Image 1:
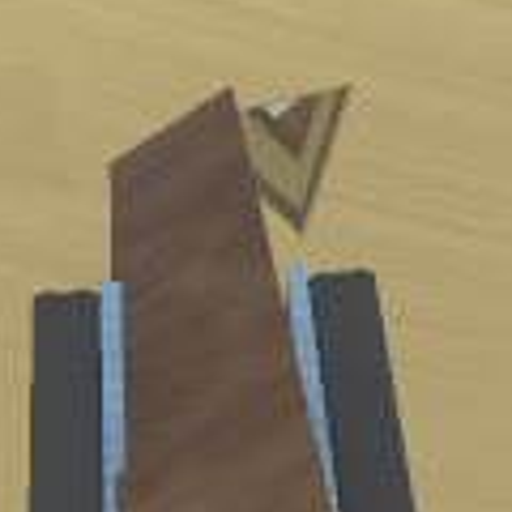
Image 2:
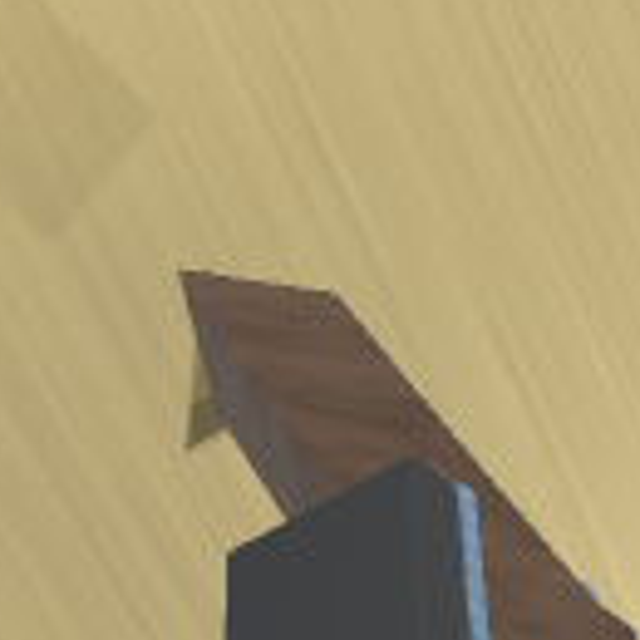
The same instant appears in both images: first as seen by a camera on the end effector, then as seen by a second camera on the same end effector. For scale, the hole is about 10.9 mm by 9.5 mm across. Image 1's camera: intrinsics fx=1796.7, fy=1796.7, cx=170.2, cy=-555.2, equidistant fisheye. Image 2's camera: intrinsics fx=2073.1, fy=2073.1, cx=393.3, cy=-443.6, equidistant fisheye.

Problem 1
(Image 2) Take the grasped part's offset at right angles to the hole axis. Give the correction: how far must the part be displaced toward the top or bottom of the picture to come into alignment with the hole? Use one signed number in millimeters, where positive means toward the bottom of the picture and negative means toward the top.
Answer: +5.0 mm

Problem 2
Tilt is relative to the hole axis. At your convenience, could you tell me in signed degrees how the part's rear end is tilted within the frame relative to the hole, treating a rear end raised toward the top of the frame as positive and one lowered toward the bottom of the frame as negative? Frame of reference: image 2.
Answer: -5°

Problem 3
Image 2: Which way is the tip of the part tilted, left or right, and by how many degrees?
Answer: Left, 2 degrees

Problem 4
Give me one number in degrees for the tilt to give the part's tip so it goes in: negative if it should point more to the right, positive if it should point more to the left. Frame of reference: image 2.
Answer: -2°

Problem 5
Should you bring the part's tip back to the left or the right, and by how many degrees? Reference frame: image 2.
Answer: The right, 2°

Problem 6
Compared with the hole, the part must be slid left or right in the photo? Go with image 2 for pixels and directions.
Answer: Right

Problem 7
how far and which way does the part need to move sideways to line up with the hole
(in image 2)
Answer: 2.0 mm right

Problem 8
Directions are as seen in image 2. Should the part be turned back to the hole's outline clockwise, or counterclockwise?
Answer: clockwise
